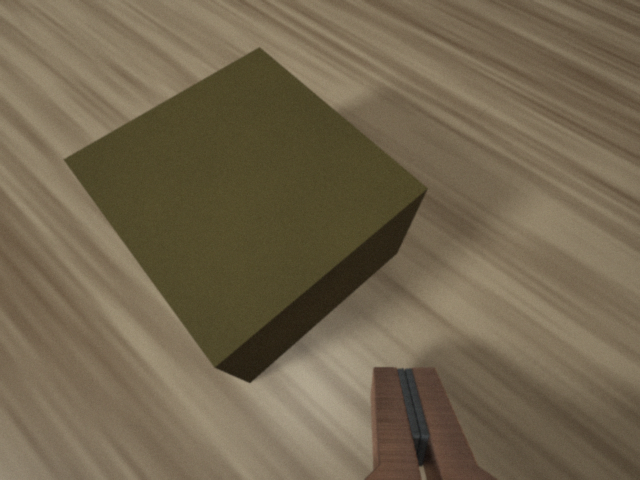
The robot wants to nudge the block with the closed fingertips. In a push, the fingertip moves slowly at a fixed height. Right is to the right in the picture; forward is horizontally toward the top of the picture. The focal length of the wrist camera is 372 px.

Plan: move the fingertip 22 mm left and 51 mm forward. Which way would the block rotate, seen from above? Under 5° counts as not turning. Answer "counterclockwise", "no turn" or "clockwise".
counterclockwise
